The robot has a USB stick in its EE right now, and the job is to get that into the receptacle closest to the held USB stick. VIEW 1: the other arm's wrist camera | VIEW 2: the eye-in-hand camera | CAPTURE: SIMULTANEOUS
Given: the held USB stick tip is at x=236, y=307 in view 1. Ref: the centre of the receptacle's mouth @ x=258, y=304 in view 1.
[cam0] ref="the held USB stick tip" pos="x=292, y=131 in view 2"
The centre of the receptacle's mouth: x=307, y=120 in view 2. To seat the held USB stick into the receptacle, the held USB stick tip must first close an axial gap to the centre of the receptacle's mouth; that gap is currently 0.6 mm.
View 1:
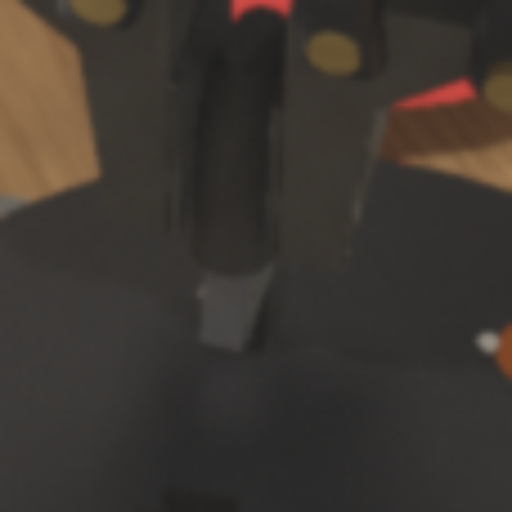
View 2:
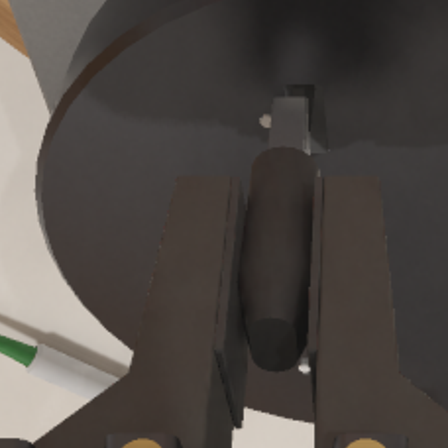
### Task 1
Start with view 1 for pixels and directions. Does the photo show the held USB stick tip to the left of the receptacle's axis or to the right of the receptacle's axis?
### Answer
Left
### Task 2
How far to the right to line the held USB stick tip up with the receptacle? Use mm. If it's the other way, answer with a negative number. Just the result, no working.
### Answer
2
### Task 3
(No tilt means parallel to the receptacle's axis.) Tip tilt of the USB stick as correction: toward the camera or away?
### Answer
As correction, the tip should be tilted 3° away from the camera.
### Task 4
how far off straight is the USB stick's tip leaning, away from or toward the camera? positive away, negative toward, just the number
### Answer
-3°
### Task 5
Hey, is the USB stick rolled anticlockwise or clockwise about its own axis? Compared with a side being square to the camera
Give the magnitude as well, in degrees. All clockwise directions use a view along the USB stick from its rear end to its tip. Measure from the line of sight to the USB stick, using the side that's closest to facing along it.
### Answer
Clockwise, 12 deg
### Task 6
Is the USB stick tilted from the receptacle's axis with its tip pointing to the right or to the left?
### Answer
Left
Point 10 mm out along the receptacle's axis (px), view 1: x=258, y=240
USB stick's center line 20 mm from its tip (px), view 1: x=246, y=168
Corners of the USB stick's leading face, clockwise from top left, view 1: x=230, y=262, x=271, y=271, x=242, y=353, x=199, y=344
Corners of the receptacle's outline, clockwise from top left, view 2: x=283, y=84, x=322, y=84, x=328, y=153, x=292, y=153
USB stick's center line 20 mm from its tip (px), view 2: x=283, y=235
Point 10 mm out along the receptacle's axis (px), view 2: x=300, y=172
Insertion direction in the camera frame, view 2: [0.04, -0.74, 0.67]
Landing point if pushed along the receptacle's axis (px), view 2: x=293, y=127
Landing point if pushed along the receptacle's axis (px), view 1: x=236, y=311
